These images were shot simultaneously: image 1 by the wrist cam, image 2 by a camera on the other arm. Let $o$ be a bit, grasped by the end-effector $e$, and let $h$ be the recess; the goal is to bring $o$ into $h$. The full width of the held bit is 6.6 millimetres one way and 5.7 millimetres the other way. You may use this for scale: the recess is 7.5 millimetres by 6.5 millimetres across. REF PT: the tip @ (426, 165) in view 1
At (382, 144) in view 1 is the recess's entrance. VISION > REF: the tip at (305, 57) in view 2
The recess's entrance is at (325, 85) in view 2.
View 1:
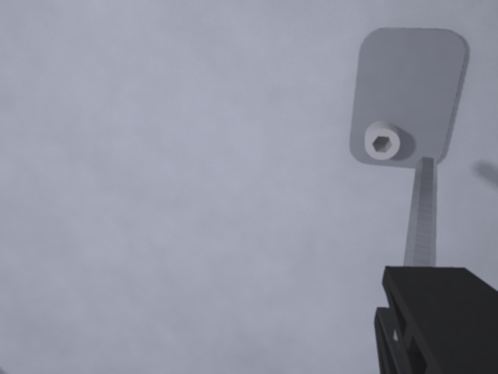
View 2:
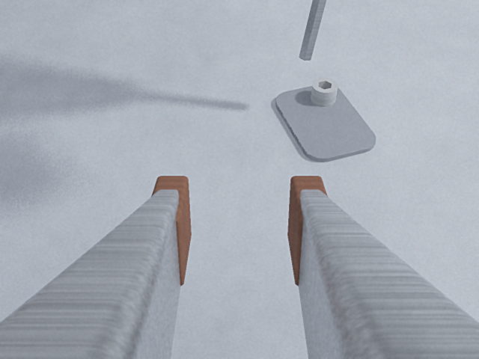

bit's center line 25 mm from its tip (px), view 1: (424, 198)
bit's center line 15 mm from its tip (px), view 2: (312, 28)
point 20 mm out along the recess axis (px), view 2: (329, 50)
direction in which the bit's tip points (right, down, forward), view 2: [-0.13, 0.70, 0.71]
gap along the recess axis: 20 mm
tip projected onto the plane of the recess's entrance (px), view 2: (301, 92)
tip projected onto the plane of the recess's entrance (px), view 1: (420, 142)
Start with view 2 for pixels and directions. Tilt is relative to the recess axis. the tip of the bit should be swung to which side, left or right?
right
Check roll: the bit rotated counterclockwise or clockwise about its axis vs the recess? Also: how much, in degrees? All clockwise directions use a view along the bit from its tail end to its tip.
1.1° clockwise
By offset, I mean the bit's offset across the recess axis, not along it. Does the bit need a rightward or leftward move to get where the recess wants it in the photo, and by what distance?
Rightward, 11 mm
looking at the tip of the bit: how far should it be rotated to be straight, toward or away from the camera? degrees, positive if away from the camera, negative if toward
+2.9°
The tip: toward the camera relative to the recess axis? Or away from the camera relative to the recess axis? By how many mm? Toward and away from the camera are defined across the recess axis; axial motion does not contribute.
8 mm toward
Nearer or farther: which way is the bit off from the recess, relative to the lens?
Nearer
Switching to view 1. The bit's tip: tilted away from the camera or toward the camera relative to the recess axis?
away
